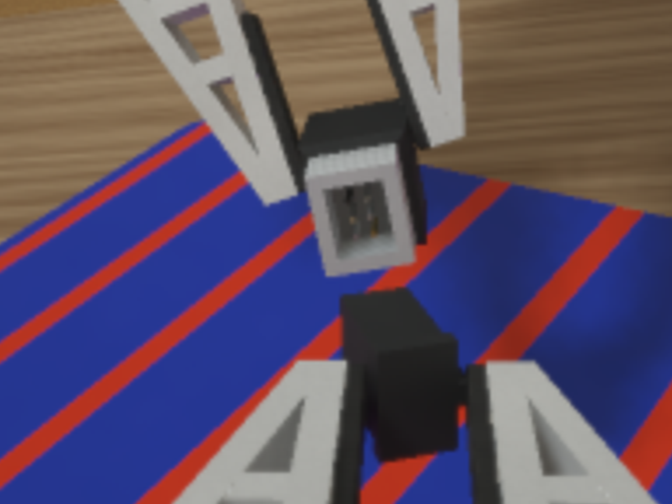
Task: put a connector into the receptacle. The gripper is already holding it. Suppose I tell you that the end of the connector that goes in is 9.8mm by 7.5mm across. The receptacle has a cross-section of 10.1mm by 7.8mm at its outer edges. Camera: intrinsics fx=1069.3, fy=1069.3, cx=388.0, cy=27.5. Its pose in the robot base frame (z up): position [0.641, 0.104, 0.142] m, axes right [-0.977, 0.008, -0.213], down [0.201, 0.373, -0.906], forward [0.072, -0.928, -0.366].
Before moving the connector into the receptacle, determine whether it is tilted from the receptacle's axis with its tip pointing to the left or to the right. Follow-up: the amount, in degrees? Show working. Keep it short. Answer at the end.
Tip at [373, 332]
10 mm back along its center line: [401, 374]
If it were straight, that would be at [369, 383]
The difference has a component of 30.3 px to the right
At about 10.05 px/mm, that's 30.3 / 10.05 = 3.0 mm
Its tail end leans asin(3.0 / 10) = 17° that way, so its tip points to the left
Answer: left, 17°

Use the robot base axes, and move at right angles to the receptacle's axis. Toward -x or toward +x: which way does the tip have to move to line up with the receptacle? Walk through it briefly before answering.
Move to the right ≈ -2.9 mm, along [-0.95, 0.05, -0.30]
Move further from the camera ≈ -2.3 mm, along [0.30, 0.14, -0.94]
x: -2.9 × -0.95 + -2.3 × 0.3 = 2.1 mm
Answer: +x

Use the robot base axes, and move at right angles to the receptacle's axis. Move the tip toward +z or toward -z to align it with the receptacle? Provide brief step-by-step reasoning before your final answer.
Move to the right ≈ -2.9 mm, along [-0.95, 0.05, -0.30]
Move further from the camera ≈ -2.3 mm, along [0.30, 0.14, -0.94]
z: -2.9 × -0.3 + -2.3 × -0.94 = 3.0 mm
Answer: +z

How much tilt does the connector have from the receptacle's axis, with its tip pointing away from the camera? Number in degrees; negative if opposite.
6

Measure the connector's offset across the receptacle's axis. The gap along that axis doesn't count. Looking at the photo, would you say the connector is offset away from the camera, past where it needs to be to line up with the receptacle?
Yes

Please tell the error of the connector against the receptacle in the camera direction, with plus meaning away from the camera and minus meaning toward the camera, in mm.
+2.3 mm

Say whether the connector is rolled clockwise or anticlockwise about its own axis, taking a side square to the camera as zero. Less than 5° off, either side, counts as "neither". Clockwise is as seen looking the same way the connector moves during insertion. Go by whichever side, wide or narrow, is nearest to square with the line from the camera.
clockwise

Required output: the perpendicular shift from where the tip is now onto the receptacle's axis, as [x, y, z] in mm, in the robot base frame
[2.1, -0.5, 3.0]

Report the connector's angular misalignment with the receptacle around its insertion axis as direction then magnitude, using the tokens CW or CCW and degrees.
CW 10

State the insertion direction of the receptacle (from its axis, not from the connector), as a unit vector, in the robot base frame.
[0.00, -0.99, -0.15]
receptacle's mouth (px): [360, 220]
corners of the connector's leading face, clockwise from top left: [339, 294], [406, 285], [407, 369], [341, 379]
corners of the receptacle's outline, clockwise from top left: [322, 189], [382, 179], [397, 251], [338, 260]
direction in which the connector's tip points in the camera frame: [-0.29, -0.15, 0.95]
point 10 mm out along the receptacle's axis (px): [356, 254]
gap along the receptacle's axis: 23.9 mm
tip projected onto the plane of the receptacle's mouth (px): [380, 239]
